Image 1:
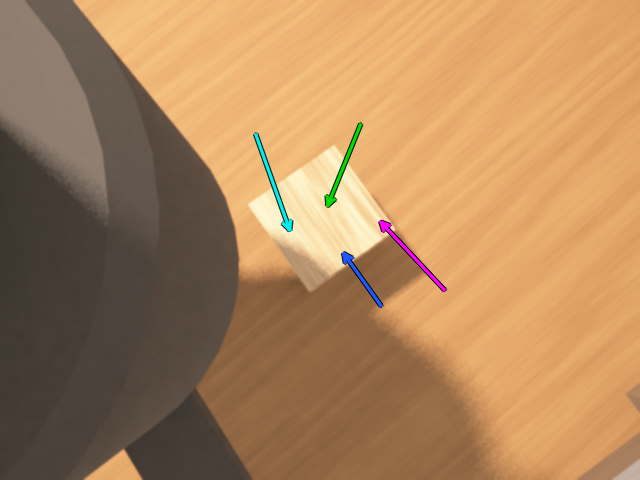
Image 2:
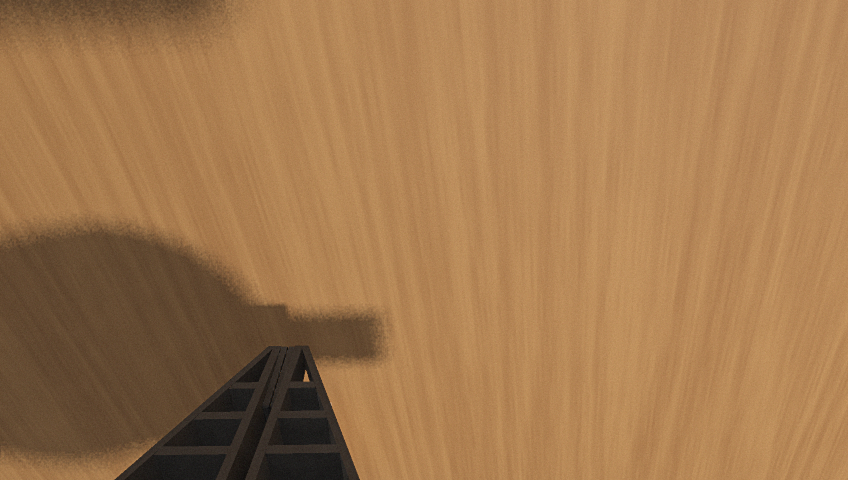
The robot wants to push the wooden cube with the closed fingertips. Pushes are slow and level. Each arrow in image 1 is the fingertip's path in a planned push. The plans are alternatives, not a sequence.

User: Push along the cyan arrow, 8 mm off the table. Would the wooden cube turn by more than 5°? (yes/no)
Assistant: yes

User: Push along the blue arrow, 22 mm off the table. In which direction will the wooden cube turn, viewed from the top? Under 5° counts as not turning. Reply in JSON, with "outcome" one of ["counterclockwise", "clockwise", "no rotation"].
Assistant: {"outcome": "no rotation"}

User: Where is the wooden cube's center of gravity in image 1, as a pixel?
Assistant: (321, 224)
